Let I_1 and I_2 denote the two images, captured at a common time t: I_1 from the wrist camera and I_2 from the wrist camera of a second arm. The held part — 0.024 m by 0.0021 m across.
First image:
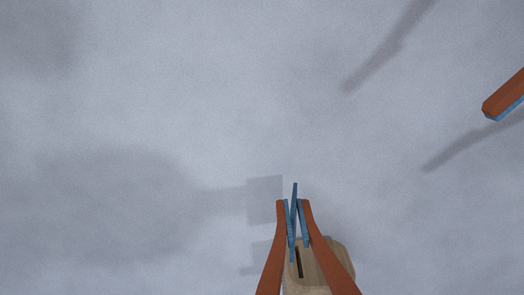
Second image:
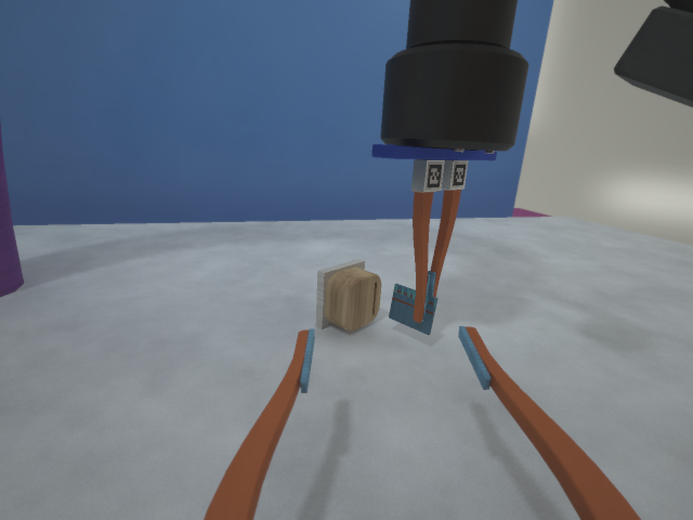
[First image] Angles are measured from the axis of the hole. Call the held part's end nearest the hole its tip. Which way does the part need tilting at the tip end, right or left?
Right

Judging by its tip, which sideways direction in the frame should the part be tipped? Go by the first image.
Right

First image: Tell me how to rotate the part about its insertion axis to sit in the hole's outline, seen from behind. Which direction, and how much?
Counterclockwise, 9 degrees

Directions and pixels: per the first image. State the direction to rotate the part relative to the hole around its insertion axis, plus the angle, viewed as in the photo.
counterclockwise, 9°

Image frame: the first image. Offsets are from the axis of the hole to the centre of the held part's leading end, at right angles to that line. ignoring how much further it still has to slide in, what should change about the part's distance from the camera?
make it farther

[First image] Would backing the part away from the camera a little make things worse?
No

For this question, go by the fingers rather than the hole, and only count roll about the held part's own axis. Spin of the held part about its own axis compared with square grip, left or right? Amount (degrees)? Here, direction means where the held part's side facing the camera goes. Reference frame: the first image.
9° left

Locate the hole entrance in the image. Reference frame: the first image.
(298, 260)

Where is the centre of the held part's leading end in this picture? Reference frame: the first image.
(293, 245)

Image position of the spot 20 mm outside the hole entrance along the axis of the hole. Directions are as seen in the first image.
(298, 231)

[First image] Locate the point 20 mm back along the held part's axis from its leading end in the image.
(293, 214)

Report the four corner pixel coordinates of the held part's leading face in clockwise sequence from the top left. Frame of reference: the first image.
(292, 231), (296, 231), (293, 263), (289, 262)

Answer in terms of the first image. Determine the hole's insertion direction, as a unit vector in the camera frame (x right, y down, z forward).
[0.06, 0.92, 0.38]

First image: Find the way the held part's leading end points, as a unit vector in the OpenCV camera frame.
[0.03, 0.92, 0.39]

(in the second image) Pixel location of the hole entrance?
(374, 299)

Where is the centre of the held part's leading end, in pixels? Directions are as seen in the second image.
(392, 300)

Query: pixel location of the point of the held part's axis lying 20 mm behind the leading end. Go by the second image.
(417, 310)

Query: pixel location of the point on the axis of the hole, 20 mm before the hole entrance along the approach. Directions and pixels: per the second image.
(398, 308)

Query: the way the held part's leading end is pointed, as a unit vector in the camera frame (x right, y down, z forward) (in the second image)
[-0.71, -0.24, 0.66]

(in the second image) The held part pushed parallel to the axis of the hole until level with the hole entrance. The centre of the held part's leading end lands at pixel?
(377, 294)

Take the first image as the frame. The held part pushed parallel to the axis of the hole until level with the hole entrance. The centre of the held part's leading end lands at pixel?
(293, 264)
